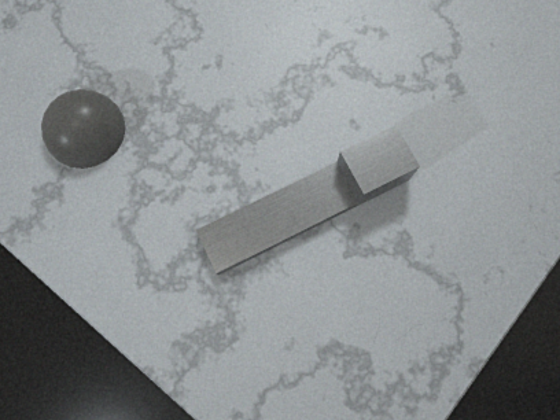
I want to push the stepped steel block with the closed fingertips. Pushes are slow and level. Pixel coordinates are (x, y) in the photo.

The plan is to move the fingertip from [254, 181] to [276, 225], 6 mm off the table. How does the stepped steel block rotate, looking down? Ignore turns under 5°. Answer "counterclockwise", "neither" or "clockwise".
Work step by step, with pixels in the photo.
In the photo, it goes mostly down.
The center of mass is at [330, 190].
The push's line passes left of the center of mass.
Pushing down, left of the center of mass, turns it counterclockwise.
Answer: counterclockwise
